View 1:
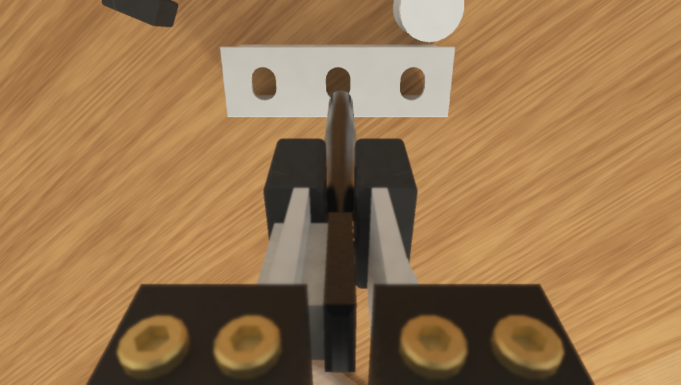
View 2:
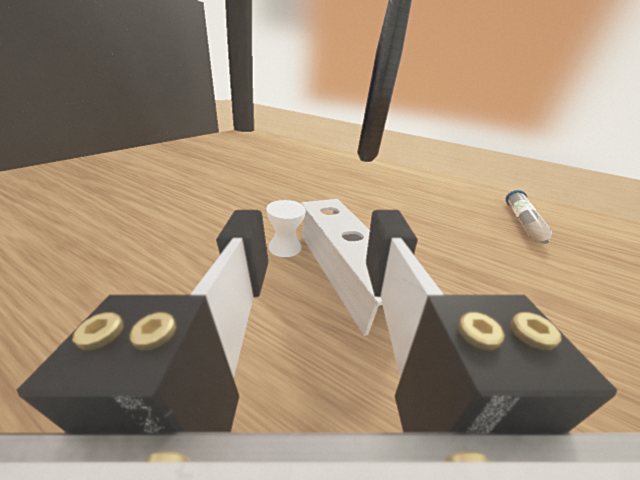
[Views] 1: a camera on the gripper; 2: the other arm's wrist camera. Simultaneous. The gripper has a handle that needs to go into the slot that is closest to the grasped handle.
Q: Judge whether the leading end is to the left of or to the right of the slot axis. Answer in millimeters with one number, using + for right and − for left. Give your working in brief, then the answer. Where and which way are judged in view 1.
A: Leading end at (340, 105), slot at (338, 84)
Gap along the axis ≈ 54.5 mm
Pushed straight in, it lands at (340, 81)
Its miss has a component of 2.6 px right
Scale that way ≈ 1.93 px/mm
Offset = 2.6 / 1.93 = 1.3 mm
=> 1.3
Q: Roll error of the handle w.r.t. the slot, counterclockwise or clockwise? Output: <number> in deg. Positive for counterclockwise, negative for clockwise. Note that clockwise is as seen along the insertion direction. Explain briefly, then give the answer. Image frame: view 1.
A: Across its leading end, its midline runs from (333, 105) to (347, 105)
Matched to the slot, that would run from (333, 105) to (347, 105)
So it's rolled about 0°
=> 0
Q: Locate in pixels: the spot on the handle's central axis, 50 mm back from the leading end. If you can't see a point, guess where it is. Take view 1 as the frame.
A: (340, 143)
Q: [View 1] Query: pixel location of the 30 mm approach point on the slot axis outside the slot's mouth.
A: (337, 95)
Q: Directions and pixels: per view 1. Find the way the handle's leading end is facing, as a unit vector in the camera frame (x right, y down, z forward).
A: [0.00, -0.41, 0.91]
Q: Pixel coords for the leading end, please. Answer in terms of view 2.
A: (366, 160)
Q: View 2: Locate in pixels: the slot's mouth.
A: (352, 236)
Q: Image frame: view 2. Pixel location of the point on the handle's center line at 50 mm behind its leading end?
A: (388, 57)
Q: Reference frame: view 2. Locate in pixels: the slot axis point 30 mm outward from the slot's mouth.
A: (360, 198)
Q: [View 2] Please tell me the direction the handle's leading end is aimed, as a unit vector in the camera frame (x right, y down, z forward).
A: [-0.10, 0.81, 0.57]
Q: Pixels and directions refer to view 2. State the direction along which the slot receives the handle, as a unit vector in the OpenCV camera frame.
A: [-0.10, 0.81, 0.57]
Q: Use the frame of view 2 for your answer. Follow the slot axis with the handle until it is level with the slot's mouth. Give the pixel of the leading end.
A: (350, 235)
